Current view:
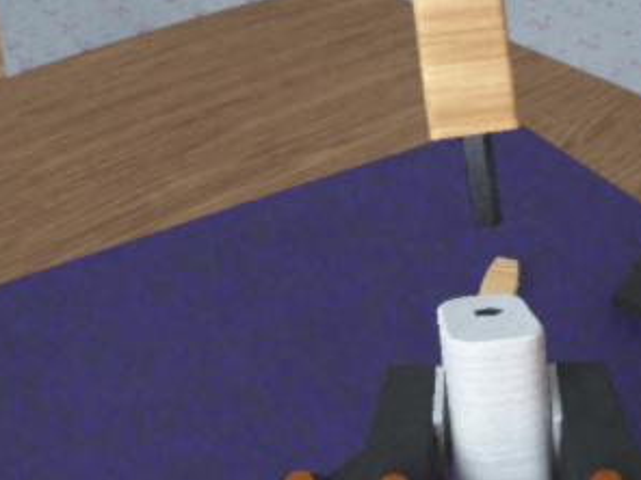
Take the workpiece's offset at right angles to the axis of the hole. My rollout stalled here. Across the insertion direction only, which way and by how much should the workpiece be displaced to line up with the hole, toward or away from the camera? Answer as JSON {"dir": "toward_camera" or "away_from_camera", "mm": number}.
{"dir": "away_from_camera", "mm": 4.0}
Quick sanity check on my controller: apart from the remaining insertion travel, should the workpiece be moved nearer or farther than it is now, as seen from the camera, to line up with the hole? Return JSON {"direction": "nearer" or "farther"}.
{"direction": "farther"}
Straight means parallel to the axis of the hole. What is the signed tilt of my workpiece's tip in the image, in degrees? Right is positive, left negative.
3°
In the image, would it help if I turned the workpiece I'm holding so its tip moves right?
No
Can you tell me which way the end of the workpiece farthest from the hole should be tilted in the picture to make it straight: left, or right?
Right
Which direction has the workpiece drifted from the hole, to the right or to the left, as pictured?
It has drifted to the right.
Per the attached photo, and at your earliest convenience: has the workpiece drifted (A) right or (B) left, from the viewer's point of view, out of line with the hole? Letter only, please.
A
